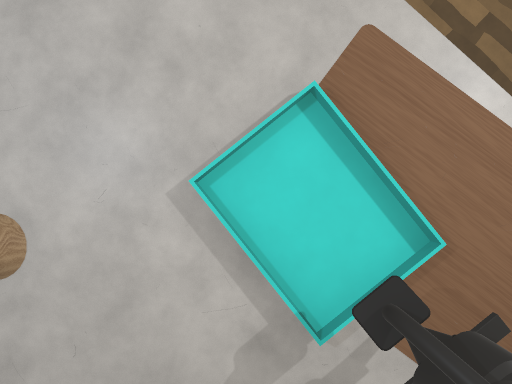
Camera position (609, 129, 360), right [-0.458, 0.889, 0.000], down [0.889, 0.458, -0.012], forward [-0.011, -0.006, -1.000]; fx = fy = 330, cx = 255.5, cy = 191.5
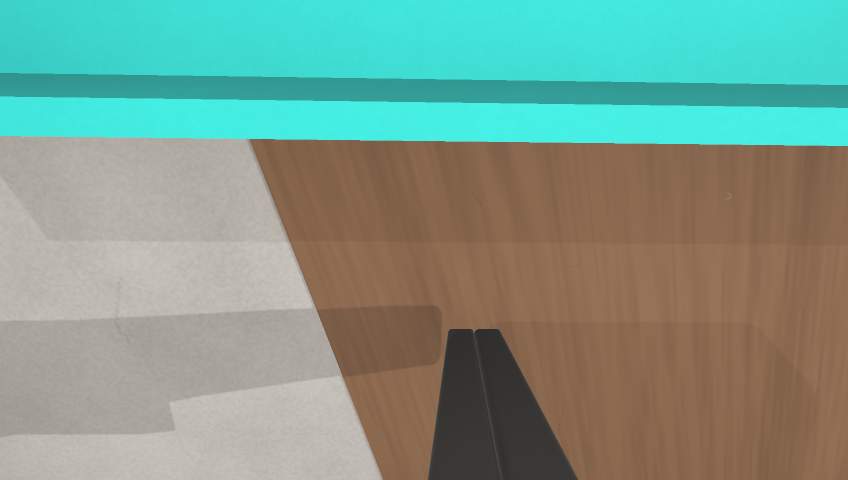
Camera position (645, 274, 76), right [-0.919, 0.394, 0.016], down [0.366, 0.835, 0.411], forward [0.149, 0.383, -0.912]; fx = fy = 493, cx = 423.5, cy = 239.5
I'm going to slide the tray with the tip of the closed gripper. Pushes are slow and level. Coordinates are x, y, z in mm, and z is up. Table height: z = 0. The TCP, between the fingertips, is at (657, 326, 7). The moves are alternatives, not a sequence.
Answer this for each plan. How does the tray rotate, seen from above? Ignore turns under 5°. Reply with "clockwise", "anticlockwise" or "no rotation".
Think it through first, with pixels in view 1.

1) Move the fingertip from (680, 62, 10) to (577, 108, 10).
Center of mass: (314, 211)
Path: (168, 227) to (252, 160)
Looking along the push, its line passes 84 mm left of the center of mass.
Pushing on the left turns it clockwise.
Answer: clockwise

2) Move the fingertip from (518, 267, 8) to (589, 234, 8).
Center of mass: (314, 211)
Path: (409, 179) to (352, 224)
Looking along the push, its line passes 35 mm left of the center of mass.
Pushing on the left turns it clockwise.
Answer: clockwise

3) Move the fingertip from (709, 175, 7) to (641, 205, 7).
Center of mass: (314, 211)
Path: (250, 300) to (305, 256)
Looking along the push, its line passes 31 mm right of the center of mass.
Pushing on the right turns it counterclockwise.
Answer: anticlockwise

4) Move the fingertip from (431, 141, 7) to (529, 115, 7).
Center of mass: (314, 211)
Path: (341, 54) to (278, 124)
Looking along the push, its line passes 91 mm right of the center of mass.
Pushing on the right turns it counterclockwise.
Answer: anticlockwise

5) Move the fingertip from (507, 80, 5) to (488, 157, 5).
Center of mass: (314, 211)
Path: (258, 91) to (330, 108)
Looking along the push, its line passes 113 mm left of the center of mass.
Pushing on the left turns it clockwise.
Answer: clockwise
